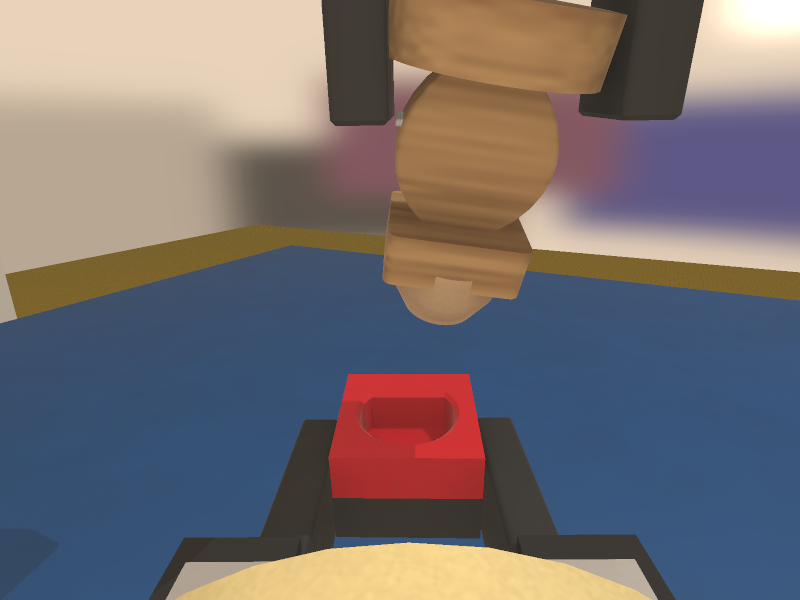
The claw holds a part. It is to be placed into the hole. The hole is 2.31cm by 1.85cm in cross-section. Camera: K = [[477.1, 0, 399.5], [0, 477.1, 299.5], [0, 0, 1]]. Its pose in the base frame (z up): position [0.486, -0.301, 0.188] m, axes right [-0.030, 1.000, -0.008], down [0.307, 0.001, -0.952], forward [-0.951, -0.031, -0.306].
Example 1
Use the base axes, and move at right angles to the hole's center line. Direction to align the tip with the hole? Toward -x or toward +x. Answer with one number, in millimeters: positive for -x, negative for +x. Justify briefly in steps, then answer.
Move to the right ≈ -7.0 mm, along [0.01, 1.00, 0.01]
Move further from the camera ≈ 0.2 mm, along [-1.00, 0.01, 0.09]
x: -7.0 × 0.01 + 0.2 × -1.0 = -0.3 mm
Answer: 0.3
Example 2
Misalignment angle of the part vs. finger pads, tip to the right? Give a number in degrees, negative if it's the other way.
-10
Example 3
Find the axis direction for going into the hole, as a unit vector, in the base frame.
[-0.09, 0.01, -1.00]
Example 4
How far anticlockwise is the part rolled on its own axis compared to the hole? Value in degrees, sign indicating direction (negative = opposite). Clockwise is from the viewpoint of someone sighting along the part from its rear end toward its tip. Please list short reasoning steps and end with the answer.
Across its tip, its midline runs from (404, 299) to (470, 307)
Matched to the hole, that would run from (404, 299) to (470, 308)
So it's rolled about 2° anticlockwise
Answer: 2
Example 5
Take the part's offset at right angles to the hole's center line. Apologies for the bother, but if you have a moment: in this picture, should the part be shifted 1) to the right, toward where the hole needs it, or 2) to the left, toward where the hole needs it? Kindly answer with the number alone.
2
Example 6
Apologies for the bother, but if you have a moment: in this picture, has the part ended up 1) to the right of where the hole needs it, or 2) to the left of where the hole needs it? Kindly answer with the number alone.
1
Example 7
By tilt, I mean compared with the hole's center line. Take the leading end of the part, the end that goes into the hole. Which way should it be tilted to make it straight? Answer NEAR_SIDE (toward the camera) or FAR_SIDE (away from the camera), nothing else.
NEAR_SIDE
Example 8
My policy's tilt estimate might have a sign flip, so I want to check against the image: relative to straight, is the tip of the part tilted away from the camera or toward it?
The tip is tilted away from the camera.
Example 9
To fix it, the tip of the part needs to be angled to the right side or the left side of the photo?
It needs to be angled to the right side.
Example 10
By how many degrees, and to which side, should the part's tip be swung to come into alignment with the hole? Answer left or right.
10 degrees, right
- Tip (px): (437, 303)
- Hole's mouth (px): (407, 410)
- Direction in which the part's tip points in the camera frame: [-0.14, 0.81, 0.58]
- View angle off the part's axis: 55°
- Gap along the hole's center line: 28.4 mm
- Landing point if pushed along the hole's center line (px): (436, 411)
